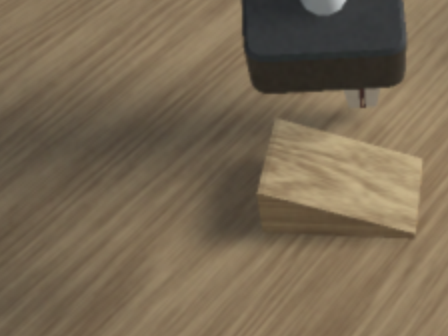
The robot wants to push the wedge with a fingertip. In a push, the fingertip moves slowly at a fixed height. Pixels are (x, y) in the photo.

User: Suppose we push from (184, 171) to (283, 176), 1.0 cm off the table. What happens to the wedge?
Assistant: It slides along with almost no turn.
